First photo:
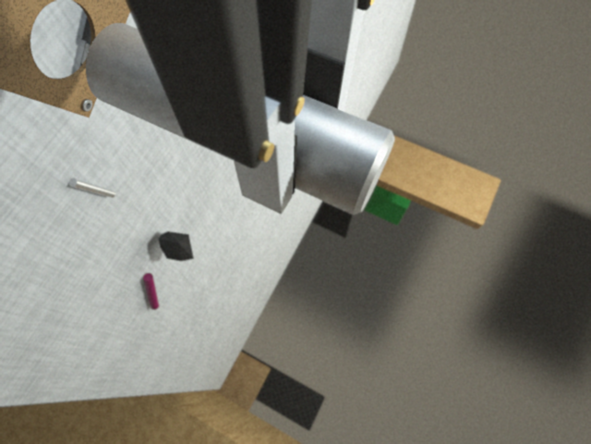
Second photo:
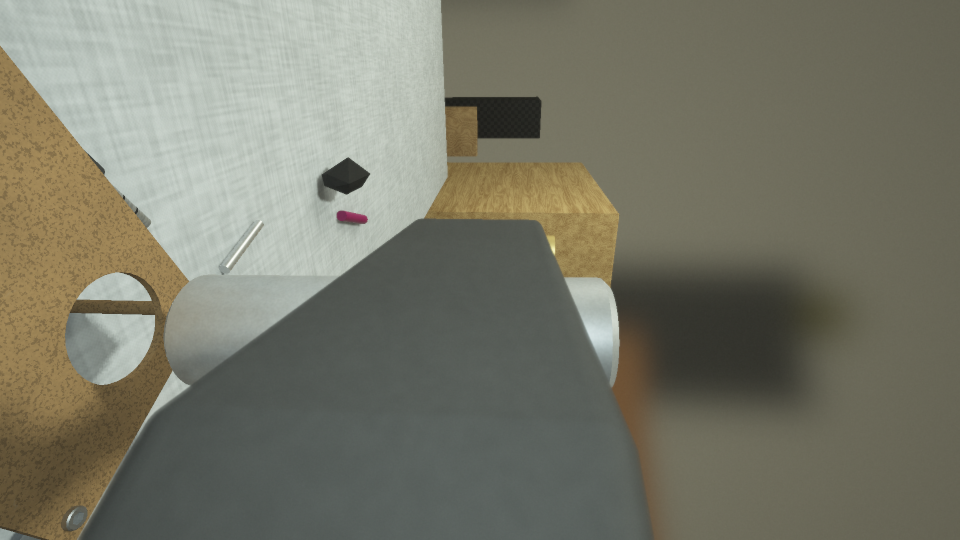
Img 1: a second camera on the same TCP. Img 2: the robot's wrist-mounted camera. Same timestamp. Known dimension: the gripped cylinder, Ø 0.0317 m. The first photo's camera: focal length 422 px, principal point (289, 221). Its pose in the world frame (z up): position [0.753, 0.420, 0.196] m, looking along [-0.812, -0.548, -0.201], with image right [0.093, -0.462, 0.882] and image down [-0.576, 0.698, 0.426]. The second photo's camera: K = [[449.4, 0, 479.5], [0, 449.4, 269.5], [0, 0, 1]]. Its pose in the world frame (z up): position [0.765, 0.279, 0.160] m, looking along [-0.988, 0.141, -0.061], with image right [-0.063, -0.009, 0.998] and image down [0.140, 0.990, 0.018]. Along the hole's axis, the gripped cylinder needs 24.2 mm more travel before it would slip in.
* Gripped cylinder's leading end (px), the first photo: (112, 62)
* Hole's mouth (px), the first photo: (65, 41)
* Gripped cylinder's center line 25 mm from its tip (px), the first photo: (163, 84)
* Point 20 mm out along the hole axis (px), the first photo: (103, 58)
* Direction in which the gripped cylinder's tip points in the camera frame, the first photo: [-0.89, -0.42, 0.20]
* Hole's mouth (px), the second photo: (119, 328)
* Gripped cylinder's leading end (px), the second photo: (200, 329)
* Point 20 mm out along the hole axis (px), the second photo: (185, 329)
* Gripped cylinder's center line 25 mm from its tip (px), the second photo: (284, 331)
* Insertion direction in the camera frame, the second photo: [-1.00, -0.02, 0.06]
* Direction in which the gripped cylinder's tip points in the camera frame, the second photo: [-1.00, -0.01, 0.06]
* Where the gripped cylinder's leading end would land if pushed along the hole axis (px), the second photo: (120, 327)
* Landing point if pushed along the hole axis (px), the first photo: (66, 42)

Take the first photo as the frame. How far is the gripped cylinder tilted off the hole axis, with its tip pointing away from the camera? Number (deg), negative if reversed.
0
